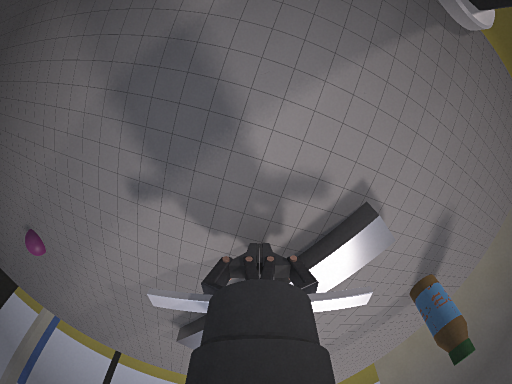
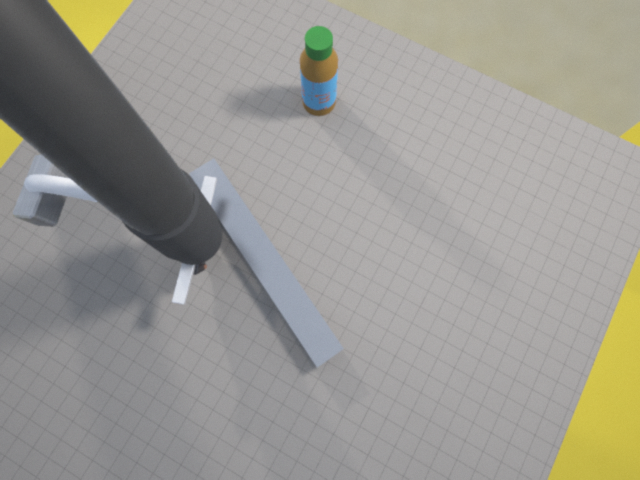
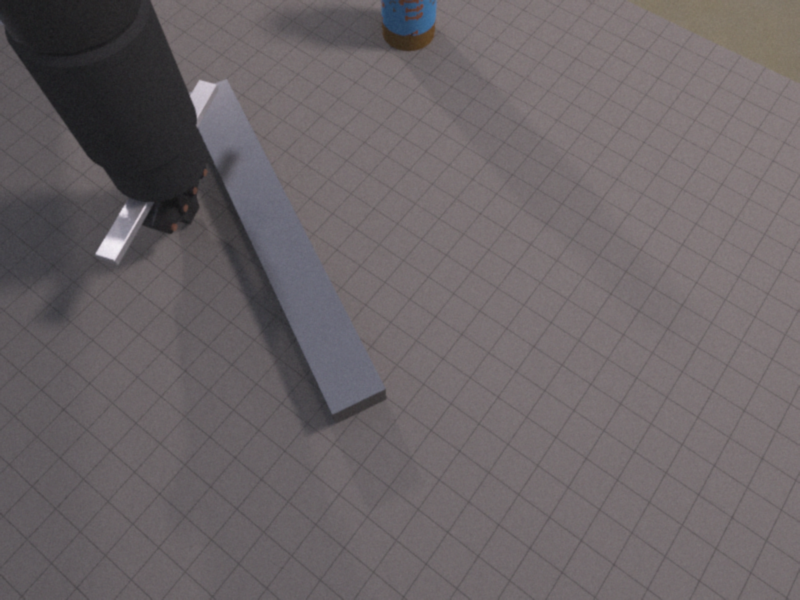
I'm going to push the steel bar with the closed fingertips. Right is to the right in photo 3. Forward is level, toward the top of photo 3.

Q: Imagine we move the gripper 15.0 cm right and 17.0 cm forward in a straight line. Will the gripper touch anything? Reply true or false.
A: true
